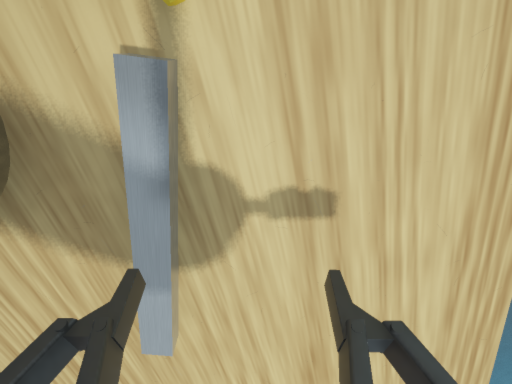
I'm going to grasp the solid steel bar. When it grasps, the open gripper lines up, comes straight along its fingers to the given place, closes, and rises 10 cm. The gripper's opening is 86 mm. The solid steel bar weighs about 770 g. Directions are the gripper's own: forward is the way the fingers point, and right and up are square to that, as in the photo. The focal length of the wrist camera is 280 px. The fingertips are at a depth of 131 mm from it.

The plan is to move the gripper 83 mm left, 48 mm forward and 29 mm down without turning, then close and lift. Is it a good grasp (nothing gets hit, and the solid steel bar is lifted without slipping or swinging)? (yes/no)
yes
